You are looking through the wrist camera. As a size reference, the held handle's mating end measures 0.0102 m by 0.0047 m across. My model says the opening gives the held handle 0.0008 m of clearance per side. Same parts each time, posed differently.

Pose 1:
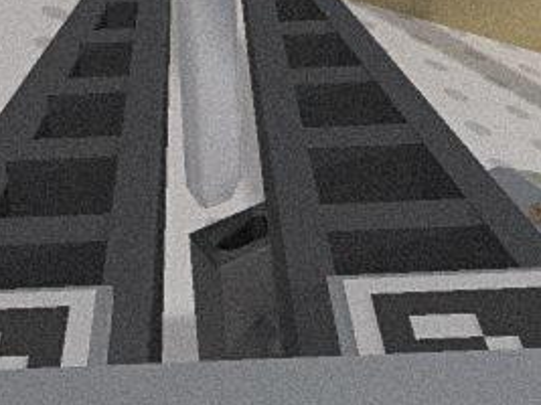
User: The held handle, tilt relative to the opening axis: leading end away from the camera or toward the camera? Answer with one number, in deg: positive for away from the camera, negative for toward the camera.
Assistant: -3

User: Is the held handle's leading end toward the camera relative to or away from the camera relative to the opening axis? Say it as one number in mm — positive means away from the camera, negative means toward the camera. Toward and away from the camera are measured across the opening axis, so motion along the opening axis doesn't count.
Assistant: -6.6

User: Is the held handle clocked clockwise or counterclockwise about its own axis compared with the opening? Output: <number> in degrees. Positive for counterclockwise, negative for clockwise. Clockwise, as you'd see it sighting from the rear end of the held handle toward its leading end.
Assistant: 0

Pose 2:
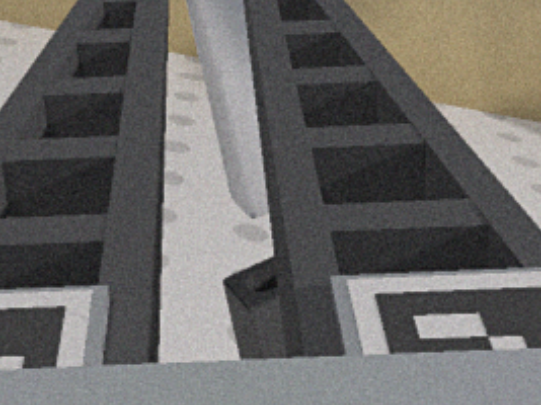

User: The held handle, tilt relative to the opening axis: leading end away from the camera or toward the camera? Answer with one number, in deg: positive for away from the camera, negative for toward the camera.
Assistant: 0

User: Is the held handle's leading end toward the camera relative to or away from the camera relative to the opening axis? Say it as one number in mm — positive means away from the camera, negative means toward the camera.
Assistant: -0.1

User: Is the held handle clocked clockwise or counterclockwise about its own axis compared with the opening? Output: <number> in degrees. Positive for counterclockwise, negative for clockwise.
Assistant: 0

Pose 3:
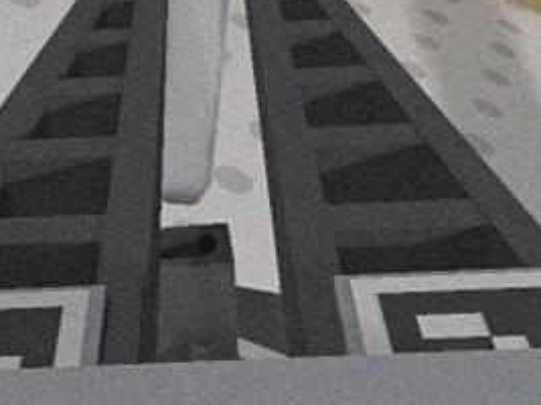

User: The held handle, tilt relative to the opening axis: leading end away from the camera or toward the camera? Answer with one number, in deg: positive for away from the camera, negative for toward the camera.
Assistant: 0

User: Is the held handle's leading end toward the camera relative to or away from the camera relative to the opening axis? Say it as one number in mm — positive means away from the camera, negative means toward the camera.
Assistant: 4.6

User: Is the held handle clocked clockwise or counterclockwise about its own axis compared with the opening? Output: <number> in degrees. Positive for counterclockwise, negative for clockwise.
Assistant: -5

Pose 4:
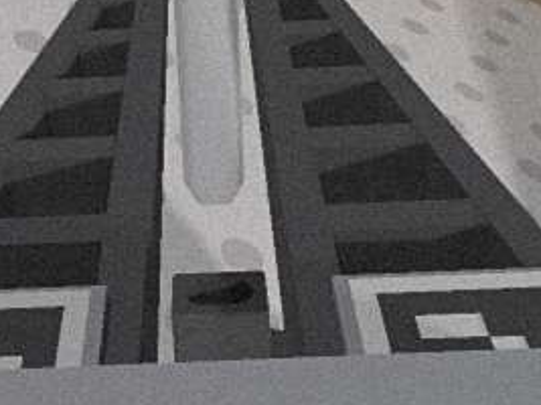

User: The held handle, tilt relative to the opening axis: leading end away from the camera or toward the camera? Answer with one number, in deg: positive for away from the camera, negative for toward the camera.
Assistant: 0

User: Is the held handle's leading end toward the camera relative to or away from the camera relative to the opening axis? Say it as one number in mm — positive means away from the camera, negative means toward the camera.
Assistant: 0.0

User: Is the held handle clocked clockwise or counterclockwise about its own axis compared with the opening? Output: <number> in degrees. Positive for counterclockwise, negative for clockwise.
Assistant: 0

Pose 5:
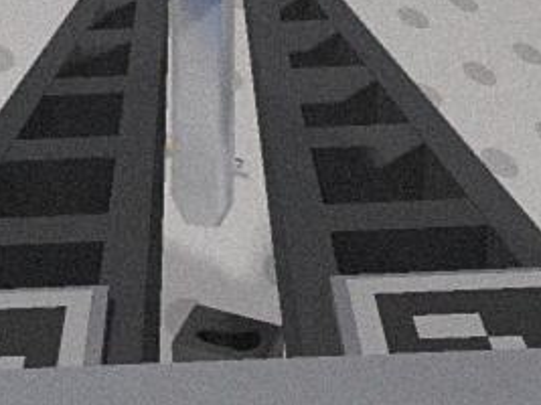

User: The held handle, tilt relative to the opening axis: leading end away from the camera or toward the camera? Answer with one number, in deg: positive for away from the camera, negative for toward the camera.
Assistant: -7

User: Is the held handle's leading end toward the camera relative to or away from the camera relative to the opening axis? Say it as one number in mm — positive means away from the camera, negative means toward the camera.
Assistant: -2.8

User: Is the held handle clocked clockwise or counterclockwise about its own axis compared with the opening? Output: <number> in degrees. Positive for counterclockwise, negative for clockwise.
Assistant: 5

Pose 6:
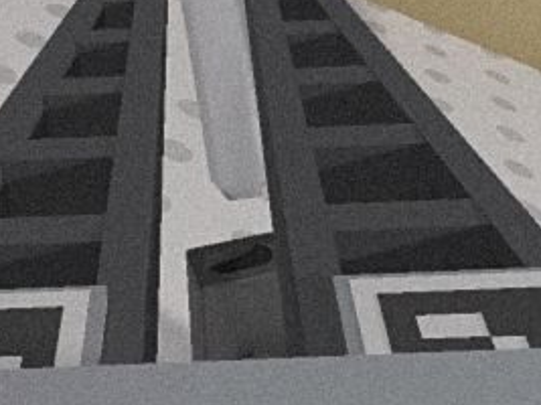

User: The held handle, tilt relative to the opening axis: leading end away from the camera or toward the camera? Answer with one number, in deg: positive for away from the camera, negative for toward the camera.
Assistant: 2

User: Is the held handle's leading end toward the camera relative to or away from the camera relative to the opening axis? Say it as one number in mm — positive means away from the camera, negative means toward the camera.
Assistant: 1.7

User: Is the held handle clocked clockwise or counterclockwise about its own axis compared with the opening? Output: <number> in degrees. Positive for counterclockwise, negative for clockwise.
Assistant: -14

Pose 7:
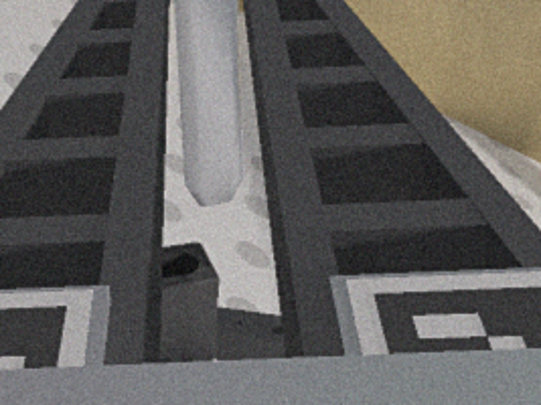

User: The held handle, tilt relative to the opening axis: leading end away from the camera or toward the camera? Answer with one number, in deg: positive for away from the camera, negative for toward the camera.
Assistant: 2

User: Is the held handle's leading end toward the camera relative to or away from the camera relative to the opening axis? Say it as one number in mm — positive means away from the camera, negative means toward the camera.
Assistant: -1.5

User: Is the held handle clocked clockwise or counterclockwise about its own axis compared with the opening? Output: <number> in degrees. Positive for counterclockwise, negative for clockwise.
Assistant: -1

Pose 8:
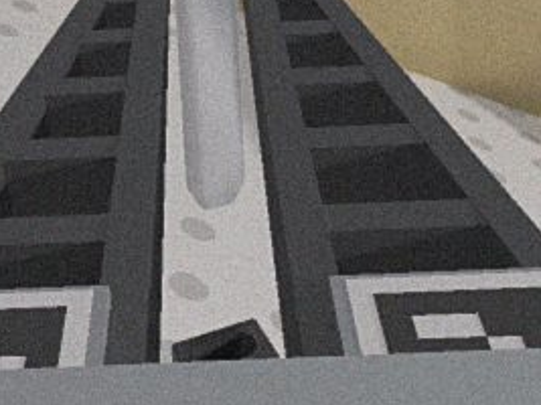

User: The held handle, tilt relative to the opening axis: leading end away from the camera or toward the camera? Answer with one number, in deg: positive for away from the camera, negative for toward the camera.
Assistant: 0

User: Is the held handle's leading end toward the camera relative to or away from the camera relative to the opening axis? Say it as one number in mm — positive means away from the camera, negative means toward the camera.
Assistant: 0.0

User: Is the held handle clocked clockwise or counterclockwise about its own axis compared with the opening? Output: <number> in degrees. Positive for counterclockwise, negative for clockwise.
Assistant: 0
